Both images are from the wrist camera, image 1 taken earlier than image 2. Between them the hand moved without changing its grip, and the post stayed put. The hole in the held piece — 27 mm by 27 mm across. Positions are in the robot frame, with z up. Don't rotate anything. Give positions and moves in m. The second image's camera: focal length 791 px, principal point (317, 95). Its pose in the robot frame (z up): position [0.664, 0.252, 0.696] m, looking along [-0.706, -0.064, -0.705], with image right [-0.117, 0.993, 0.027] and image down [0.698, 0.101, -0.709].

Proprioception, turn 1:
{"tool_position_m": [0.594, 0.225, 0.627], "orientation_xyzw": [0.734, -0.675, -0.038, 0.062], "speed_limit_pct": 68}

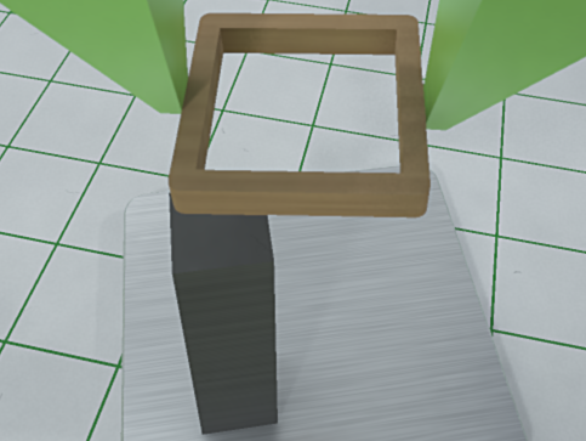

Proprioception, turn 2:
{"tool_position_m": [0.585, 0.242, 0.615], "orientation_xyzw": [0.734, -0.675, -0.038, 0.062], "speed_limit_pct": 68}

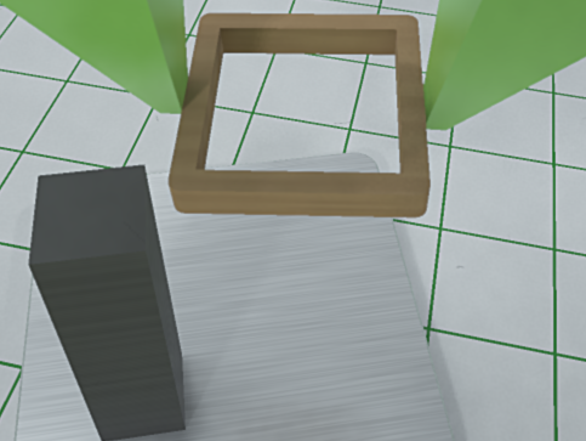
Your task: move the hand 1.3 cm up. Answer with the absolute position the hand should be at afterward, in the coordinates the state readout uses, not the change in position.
[0.585, 0.242, 0.628]
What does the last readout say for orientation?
[0.734, -0.675, -0.038, 0.062]
